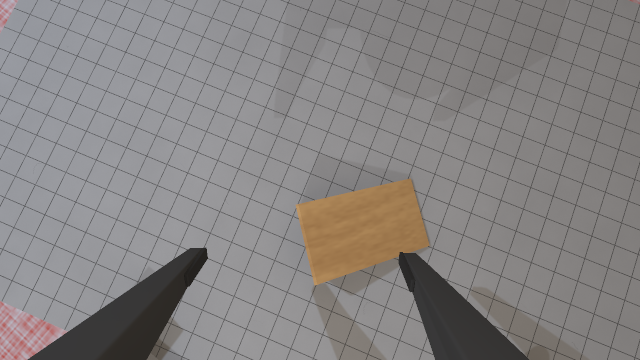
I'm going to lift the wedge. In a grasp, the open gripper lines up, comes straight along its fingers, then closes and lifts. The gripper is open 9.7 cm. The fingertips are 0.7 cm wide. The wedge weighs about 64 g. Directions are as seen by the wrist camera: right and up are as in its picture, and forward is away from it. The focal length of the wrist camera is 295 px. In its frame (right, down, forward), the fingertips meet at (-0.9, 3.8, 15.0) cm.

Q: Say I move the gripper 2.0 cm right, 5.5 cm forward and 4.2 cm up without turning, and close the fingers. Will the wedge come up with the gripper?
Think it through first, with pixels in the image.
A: Open fingertips: (266, 173) and (406, 176)
Their height above the table: 3.7 cm
Way in: clear.
Between the pads: nothing. They close 1.4 cm to the side of it.
Answer: No.
